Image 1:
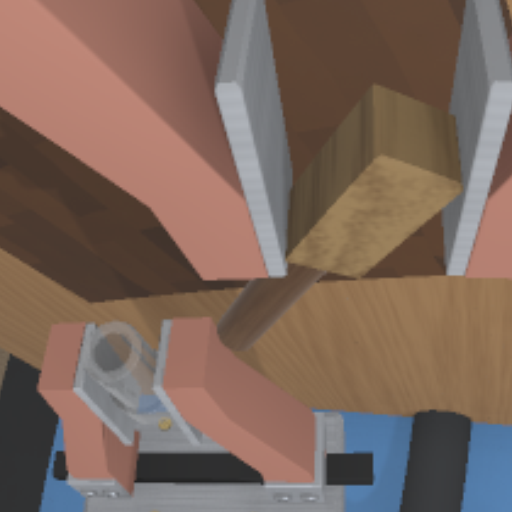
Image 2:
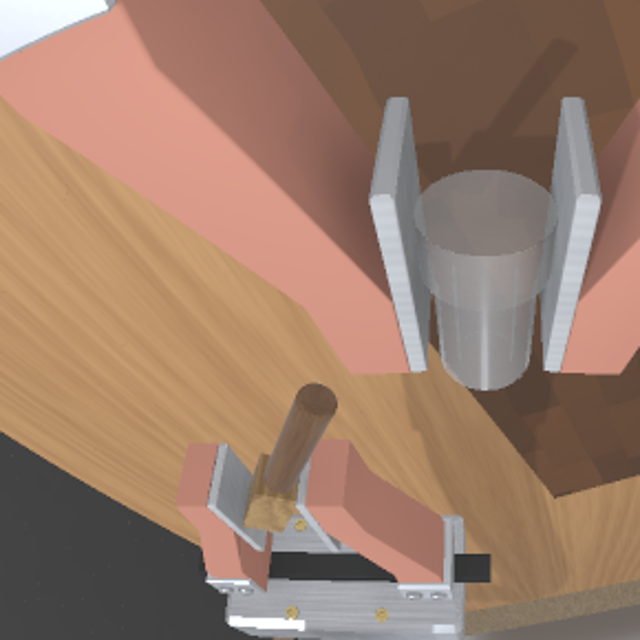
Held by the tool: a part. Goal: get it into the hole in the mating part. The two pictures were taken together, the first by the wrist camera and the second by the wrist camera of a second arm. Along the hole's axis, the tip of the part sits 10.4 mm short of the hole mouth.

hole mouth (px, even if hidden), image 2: [485, 354]
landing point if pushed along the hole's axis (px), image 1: [245, 352]
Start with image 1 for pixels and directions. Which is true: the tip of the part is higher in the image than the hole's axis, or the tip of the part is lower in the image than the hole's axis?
lower
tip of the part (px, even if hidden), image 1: [235, 333]
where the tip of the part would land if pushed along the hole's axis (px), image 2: [302, 366]
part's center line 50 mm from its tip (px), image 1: [363, 192]
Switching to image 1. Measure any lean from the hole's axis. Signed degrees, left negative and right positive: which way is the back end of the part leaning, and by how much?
+29°
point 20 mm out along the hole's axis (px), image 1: [72, 312]
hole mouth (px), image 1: [110, 350]
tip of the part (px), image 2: [317, 399]
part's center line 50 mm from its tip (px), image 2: [272, 495]
